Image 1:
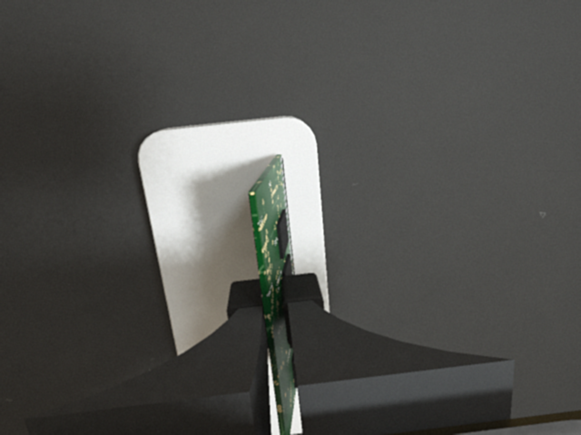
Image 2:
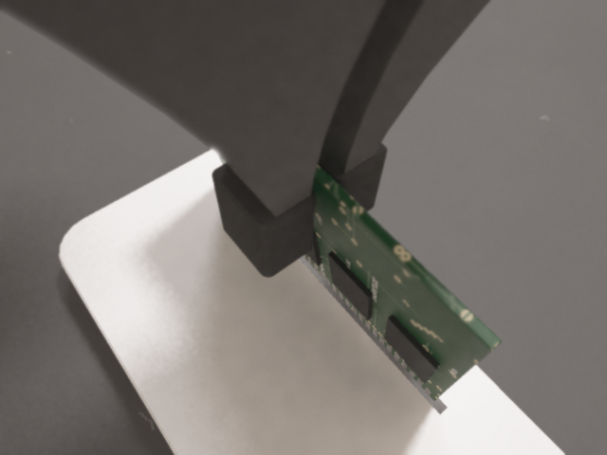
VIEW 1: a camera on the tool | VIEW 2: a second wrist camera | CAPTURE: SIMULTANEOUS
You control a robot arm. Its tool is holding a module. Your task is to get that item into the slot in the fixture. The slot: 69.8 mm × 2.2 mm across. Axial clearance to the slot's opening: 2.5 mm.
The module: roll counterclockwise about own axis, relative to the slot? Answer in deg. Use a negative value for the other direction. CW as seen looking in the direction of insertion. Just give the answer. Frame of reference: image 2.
0
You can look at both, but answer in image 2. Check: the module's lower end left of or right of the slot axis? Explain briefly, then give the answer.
Leading end at (317, 267), slot at (323, 278)
Gap along the axis ≈ 2.5 mm
Pushed straight in, it lands at (317, 272)
Its miss has a component of 7.0 px left
Scale that way ≈ 4.61 px/mm
Offset = 7.0 / 4.61 = 1.5 mm
Answer: Left
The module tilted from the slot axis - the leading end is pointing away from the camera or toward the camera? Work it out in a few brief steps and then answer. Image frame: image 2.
Leading end at (317, 267)
10 mm back along its center line: (313, 248)
If it were straight, that would be at (319, 242)
The difference has a component of 5.5 px toward the camera
At about 4.38 px/mm, that's 5.5 / 4.38 = 1.3 mm
Its rear end leans asin(1.3 / 10) = 7° that way, so its leading end points away from the camera
Answer: Away
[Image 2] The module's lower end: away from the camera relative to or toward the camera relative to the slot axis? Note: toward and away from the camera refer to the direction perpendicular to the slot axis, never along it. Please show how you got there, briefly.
Image 2: leading end at (317, 267), slot at (323, 278)
Image 1: leading end at (290, 259), slot at (290, 262)
Let g be the gap along the axis, d the offset away from image 2's camera, and s the offset to the right in image 2
s ≈ -1.5 mm
In image 2 it looks 2.3 mm out along the axis: 0.46 g + 0.89 d + 0.01 s = 2.3
In image 1 it looks -0.9 mm out along the axis: 0.4 g - 0.62 d + 0.68 s = -0.9
Solving: g = 2.4 mm, d = 1.4 mm
Answer: Away
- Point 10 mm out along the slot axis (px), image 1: (292, 274)
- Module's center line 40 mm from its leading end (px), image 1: (272, 327)
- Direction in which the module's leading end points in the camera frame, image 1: [0.11, -0.32, 0.94]
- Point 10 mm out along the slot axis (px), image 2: (326, 255)
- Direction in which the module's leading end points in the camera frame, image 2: [0.11, 0.45, 0.89]
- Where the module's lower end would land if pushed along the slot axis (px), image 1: (289, 256)
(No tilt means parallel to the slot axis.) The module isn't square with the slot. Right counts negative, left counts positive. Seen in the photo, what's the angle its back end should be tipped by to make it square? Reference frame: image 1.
-10°
